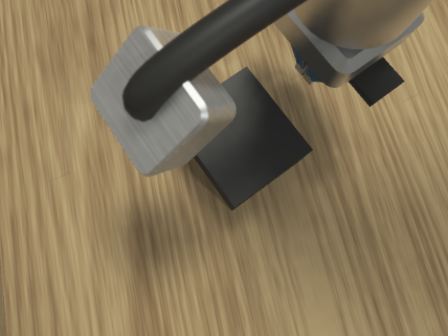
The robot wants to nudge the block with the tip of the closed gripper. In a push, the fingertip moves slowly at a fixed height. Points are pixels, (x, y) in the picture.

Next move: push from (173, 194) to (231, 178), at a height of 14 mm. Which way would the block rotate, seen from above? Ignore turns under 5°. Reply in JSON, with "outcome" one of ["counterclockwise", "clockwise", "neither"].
{"outcome": "counterclockwise"}
